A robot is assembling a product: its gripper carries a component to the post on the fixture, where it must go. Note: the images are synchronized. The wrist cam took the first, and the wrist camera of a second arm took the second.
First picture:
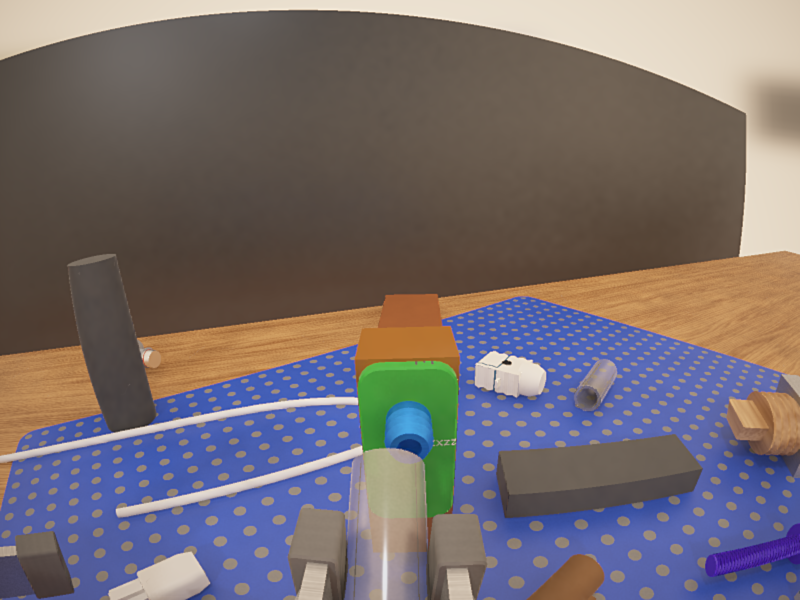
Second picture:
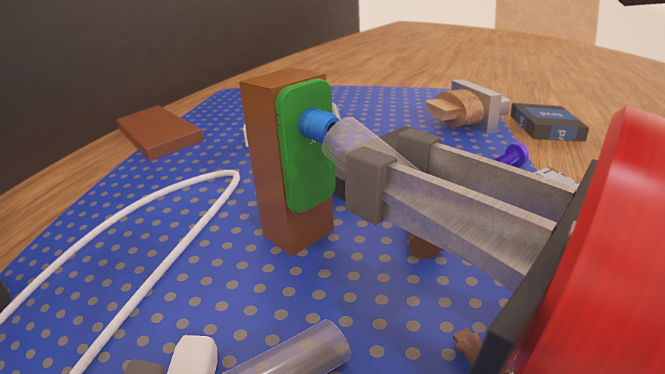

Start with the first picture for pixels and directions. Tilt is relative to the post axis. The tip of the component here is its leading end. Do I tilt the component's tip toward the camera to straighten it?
No.
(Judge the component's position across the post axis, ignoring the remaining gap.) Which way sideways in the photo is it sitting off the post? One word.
left
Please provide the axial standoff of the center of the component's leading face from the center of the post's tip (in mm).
9
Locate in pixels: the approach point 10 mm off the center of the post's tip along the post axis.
[409, 472]
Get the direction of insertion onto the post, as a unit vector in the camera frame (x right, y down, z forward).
[0.00, -0.30, 0.96]
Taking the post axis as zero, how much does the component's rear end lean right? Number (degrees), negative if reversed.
+1
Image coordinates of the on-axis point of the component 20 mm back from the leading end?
[387, 537]
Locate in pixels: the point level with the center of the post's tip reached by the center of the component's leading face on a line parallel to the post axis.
[389, 445]
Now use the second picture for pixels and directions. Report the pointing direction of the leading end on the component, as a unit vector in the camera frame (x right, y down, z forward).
[-0.67, -0.62, 0.41]
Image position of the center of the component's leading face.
[338, 136]
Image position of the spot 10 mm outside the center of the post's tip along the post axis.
[350, 135]
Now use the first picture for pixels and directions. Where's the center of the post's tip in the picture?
[409, 448]
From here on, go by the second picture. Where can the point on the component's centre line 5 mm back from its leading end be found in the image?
[347, 143]
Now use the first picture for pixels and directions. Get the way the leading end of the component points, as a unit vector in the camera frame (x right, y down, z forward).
[0.00, -0.62, 0.79]
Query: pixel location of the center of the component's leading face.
[388, 466]
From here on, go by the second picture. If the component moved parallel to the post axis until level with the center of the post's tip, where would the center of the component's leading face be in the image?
[323, 130]
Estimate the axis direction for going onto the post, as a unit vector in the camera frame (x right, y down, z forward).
[-0.70, -0.33, 0.63]
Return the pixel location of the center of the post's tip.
[332, 130]
